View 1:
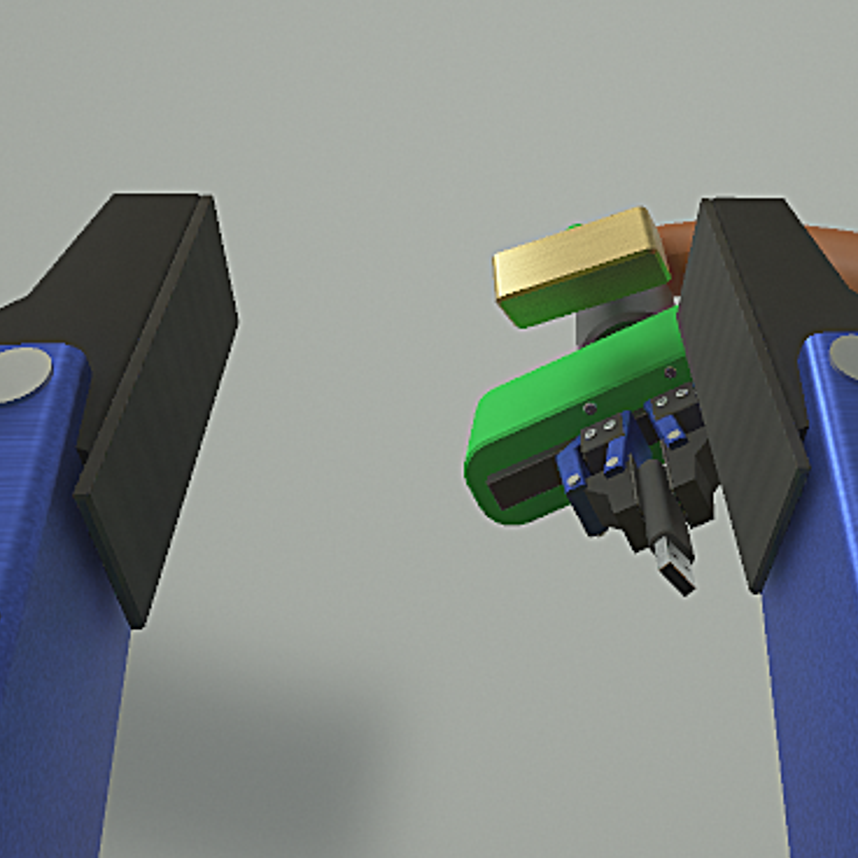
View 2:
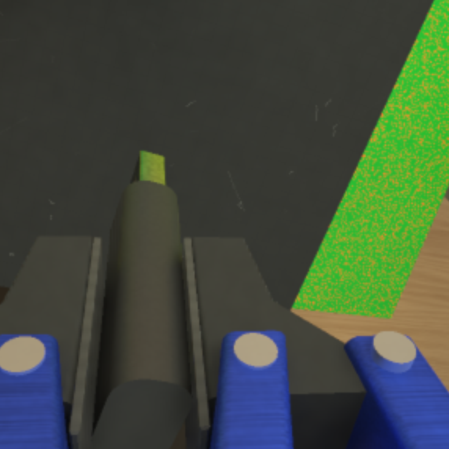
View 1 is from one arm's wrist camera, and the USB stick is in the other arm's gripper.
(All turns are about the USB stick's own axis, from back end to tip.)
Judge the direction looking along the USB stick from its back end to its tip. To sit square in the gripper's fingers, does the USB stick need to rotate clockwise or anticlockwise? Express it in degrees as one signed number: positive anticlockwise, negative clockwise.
15
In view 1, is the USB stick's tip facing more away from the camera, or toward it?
Toward
